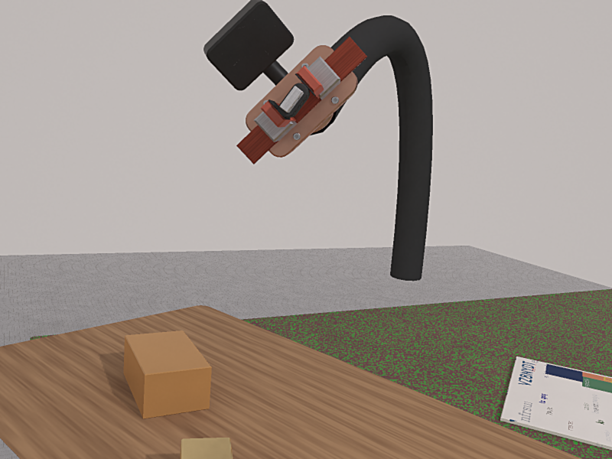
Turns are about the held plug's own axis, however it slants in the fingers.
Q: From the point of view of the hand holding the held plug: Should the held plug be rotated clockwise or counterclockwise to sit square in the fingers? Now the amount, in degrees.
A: counterclockwise, 9.5°

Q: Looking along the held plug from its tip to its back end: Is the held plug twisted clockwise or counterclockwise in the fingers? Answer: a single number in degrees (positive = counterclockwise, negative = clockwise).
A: 9.5

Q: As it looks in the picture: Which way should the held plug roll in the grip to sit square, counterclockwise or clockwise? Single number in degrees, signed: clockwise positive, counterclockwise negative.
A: 9.5
